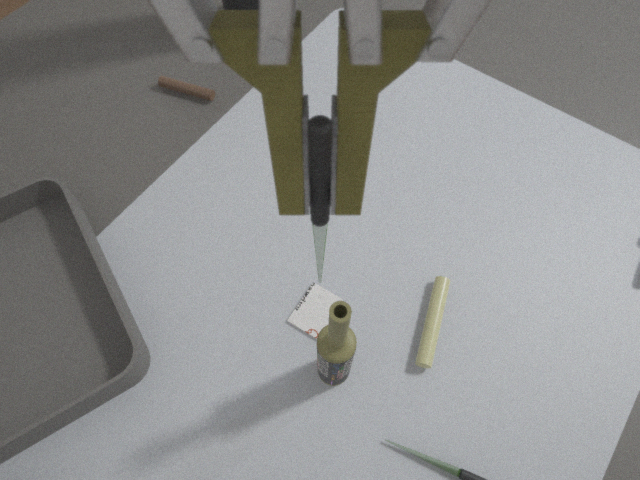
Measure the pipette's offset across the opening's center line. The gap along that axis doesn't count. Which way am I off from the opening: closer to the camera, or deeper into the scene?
Deeper into the scene.
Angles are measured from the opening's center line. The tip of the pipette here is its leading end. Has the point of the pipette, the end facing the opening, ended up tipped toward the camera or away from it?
Toward the camera
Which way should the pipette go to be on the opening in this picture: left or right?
right
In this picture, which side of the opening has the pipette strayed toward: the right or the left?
It has strayed toward the left.
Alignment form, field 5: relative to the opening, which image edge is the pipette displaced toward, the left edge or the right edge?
Left edge
